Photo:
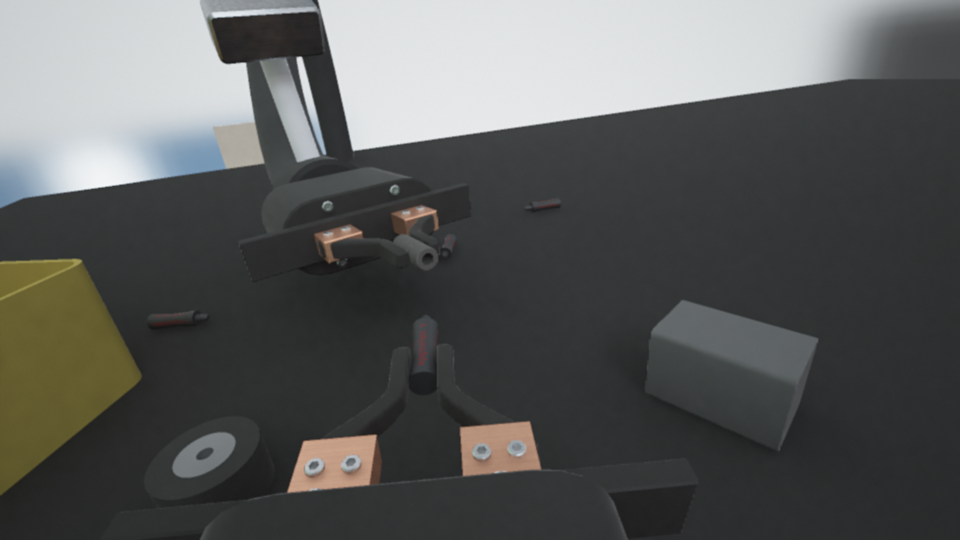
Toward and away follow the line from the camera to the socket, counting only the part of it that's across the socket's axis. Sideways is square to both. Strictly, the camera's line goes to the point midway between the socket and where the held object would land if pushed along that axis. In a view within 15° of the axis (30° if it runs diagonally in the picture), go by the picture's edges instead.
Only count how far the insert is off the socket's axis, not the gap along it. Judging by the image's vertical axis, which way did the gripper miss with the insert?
Down
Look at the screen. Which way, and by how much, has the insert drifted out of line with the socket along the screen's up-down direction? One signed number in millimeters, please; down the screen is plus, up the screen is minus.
+18 mm
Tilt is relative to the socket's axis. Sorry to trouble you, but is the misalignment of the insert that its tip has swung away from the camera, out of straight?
Yes
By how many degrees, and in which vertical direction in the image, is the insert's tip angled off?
26° up
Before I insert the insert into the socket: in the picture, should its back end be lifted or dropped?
Lifted
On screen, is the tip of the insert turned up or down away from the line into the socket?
up
